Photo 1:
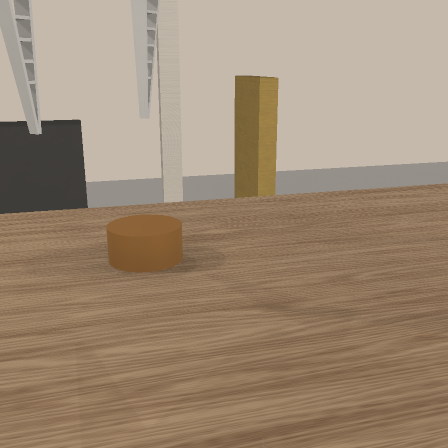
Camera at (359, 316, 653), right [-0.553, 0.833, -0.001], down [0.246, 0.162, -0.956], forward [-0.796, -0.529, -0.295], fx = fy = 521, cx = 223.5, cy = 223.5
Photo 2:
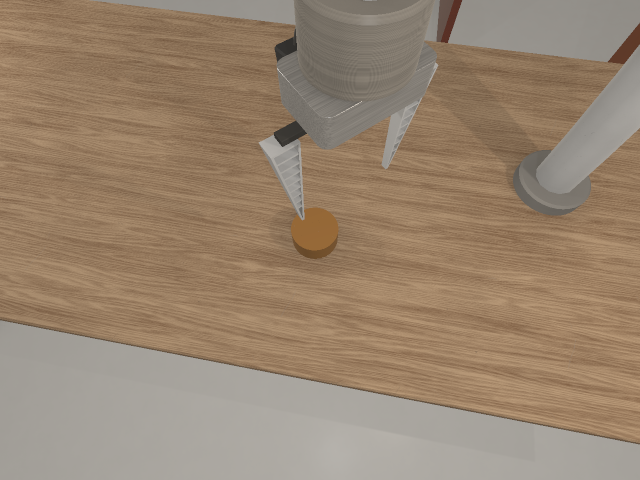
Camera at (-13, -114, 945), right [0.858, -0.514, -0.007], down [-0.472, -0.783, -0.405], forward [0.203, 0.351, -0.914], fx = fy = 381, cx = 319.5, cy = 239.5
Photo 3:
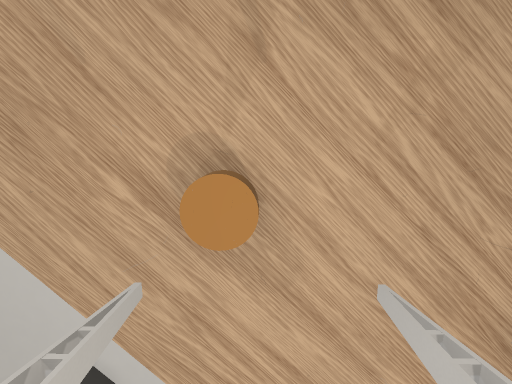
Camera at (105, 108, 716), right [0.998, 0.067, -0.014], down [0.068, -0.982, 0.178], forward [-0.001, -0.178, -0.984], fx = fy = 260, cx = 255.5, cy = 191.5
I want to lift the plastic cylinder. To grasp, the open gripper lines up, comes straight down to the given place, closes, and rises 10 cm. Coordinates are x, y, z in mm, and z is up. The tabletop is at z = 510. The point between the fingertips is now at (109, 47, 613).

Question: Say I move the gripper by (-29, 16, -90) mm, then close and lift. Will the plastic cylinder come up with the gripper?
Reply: Yes
